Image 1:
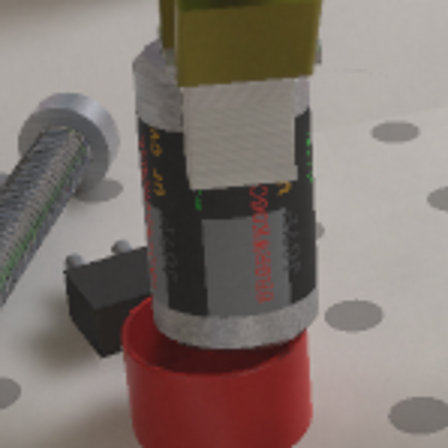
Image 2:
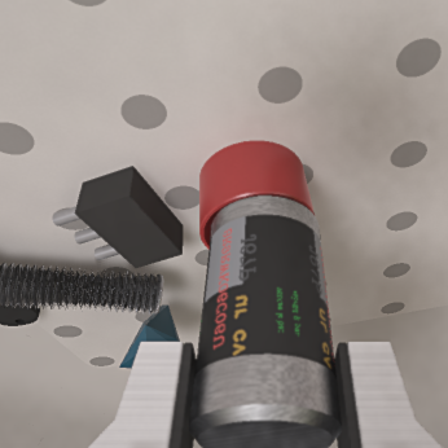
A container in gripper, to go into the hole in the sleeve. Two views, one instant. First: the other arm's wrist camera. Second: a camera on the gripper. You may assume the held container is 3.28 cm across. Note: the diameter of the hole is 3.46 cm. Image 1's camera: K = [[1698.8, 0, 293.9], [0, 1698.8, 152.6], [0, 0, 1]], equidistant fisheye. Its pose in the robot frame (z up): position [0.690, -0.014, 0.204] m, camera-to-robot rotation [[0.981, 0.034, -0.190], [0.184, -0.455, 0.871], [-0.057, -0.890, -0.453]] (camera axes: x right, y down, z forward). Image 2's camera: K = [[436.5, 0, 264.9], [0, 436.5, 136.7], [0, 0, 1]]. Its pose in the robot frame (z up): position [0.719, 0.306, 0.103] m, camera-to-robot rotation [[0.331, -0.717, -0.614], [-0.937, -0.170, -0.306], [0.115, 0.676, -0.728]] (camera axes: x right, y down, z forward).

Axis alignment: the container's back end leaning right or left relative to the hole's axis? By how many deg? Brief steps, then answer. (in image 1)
Leading end at (236, 320)
20 mm back along its center line: (230, 226)
If it were straight, that would be at (229, 232)
The difference has a component of 2.2 px right
At about 5.2 px/mm, that's 2.2 / 5.2 = 0.4 mm
Its back end leans asin(0.4 / 20) = 1° that way, so its leading end points left
Final answer: 1° right
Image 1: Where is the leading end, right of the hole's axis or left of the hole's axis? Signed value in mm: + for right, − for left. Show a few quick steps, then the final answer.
Leading end at (236, 320), hole at (213, 325)
Gap along the axis ≈ 1.8 mm
Pushed straight in, it lands at (237, 328)
Its miss has a component of 23.5 px right
Scale that way ≈ 5.04 px/mm
Offset = 23.5 / 5.04 = 4.7 mm
Final answer: 4.7
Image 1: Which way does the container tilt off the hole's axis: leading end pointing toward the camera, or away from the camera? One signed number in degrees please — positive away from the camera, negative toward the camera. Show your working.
Leading end at (236, 320)
20 mm back along its center line: (230, 226)
If it were straight, that would be at (229, 232)
The difference has a component of 5.9 px away from the camera
At about 2.55 px/mm, that's 5.9 / 2.55 = 2.3 mm
Its back end leans asin(2.3 / 20) = 7° that way, so its leading end points toward the camera
Final answer: -7
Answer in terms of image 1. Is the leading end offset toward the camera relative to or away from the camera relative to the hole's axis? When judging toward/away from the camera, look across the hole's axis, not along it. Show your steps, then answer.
Image 1: leading end at (236, 320), hole at (213, 325)
Image 2: leading end at (265, 226), hole at (258, 230)
Let g be the gap along the axis, d the offset away from image 1's camera, and s the offset to the right in image 1
s ≈ 4.7 mm
In image 1 it looks 0.6 mm out along the axis: 0.84 g + 0.54 d = 0.6
In image 2 it looks 2.3 mm across the axis (right is positive): -0.99 d + 0.13 s = 2.3
Solving: g = 1.8 mm, d = -1.7 mm
Final answer: Toward
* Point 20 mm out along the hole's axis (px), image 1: (205, 238)
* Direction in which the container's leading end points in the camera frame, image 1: [0.05, 0.94, 0.34]
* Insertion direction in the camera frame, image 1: [0.06, 0.89, 0.45]
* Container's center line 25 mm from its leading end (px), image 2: (265, 303)
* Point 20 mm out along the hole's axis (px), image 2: (265, 289)
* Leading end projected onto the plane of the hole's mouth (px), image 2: (264, 221)
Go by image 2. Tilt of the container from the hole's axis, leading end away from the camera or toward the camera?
Away
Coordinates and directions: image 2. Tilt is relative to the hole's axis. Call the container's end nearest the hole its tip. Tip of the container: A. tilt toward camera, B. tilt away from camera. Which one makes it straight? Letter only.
A
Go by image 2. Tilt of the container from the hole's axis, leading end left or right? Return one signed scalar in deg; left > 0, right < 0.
-6
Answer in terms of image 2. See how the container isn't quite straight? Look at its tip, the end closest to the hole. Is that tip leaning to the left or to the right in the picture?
Right
